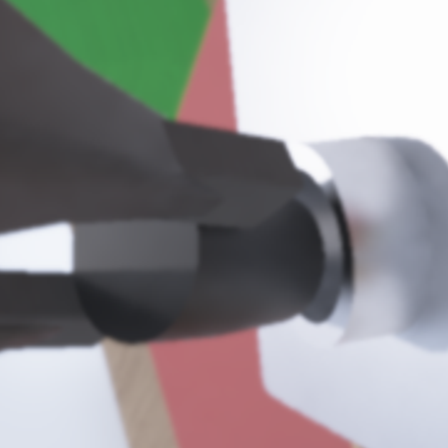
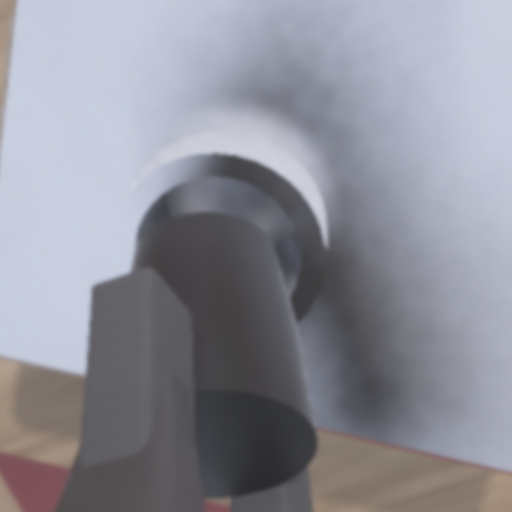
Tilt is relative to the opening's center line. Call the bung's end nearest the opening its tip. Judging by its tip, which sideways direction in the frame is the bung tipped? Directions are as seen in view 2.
Left
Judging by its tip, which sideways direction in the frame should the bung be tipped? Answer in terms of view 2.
Right
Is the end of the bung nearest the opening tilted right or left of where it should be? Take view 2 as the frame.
left
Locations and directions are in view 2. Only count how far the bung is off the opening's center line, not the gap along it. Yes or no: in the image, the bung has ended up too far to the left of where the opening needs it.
Yes
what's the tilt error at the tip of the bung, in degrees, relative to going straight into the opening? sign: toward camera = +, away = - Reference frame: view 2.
+24°
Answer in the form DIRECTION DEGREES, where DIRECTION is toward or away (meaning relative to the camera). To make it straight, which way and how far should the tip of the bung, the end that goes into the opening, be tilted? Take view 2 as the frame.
away 24
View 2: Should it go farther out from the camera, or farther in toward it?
Farther out from the camera, 1 mm.
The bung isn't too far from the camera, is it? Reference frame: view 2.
No, it isn't.
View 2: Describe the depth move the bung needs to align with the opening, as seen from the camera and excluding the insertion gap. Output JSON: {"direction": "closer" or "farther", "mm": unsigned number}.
{"direction": "farther", "mm": 1}
